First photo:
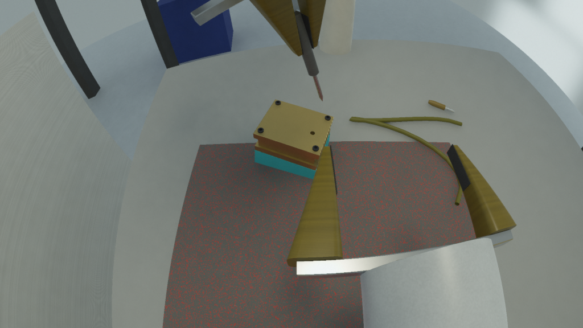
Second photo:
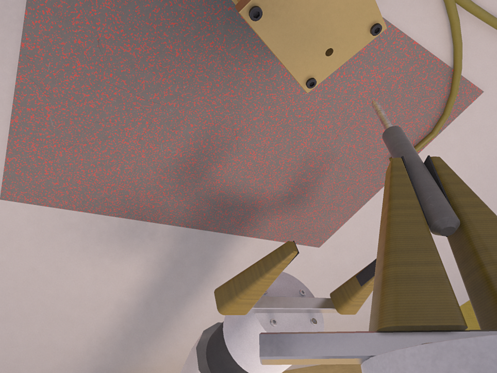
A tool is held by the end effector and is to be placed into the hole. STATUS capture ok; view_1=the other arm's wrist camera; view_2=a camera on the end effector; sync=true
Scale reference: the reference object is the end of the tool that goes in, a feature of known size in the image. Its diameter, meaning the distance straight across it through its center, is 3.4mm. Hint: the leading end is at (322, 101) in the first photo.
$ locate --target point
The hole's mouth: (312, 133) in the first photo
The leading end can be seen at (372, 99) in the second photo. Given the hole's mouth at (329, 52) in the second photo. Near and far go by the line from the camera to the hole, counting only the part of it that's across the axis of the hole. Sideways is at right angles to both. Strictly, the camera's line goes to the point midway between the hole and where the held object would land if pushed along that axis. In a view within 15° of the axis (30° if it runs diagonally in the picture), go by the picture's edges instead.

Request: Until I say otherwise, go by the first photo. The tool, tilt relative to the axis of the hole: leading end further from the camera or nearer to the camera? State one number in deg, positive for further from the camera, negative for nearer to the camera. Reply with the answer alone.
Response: 5
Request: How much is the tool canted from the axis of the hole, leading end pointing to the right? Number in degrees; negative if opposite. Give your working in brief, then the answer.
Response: Leading end at (322, 101)
50 mm back along its center line: (306, 50)
If it were straight, that would be at (332, 48)
The difference has a component of 25.0 px to the left
At about 1.45 px/mm, that's 25.0 / 1.45 = 17.2 mm
Its rear end leans asin(17.2 / 50) = 20° that way, so its leading end points to the right
Final answer: 20
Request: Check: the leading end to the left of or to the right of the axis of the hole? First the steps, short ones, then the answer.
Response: Leading end at (322, 101), hole at (312, 133)
Gap along the axis ≈ 41.6 mm
Pushed straight in, it lands at (316, 133)
Its miss has a component of 3.4 px to the right
Scale that way ≈ 1.04 px/mm
Offset = 3.4 / 1.04 = 3.3 mm
Final answer: right
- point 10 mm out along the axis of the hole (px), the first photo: (313, 126)
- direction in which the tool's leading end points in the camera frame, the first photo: [0.31, 0.51, 0.80]
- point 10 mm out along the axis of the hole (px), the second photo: (337, 62)
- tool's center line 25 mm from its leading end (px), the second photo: (388, 128)
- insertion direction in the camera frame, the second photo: [-0.30, -0.75, 0.59]
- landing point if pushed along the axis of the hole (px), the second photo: (333, 54)
